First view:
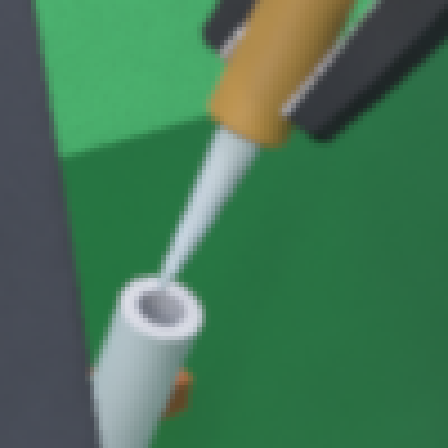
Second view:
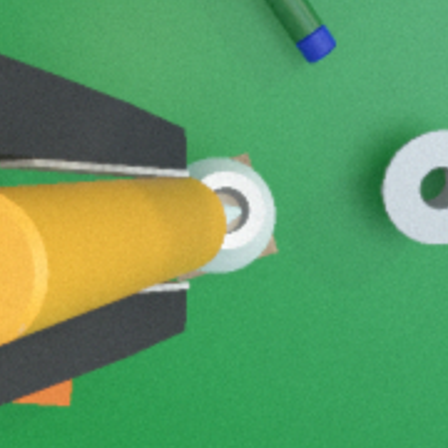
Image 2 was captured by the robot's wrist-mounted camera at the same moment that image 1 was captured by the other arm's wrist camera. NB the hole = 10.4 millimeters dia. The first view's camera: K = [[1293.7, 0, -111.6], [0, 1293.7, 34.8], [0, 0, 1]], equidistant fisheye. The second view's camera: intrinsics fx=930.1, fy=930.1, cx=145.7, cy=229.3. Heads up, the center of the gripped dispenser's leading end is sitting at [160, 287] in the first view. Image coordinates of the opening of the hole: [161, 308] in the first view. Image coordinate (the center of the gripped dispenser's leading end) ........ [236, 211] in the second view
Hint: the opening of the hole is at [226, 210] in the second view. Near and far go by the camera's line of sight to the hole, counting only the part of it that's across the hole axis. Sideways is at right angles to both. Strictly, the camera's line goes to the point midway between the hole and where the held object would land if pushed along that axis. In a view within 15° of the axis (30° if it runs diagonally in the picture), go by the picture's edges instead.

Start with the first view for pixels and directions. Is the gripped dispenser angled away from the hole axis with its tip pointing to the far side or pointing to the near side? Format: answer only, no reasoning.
Near side
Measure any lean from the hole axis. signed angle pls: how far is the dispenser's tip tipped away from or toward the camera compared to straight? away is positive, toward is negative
-16.5°
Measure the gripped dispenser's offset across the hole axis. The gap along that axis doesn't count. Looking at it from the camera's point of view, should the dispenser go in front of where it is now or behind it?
behind
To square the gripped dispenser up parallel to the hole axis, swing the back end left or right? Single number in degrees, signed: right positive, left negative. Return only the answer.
-7.2
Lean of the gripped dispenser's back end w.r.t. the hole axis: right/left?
Right
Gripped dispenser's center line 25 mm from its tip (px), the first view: [216, 182]
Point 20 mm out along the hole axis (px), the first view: [188, 236]
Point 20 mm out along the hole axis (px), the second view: [229, 208]
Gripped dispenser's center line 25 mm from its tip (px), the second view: [202, 219]
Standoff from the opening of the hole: 6.5 mm
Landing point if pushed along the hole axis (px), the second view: [235, 212]
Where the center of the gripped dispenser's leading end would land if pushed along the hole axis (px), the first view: [152, 309]
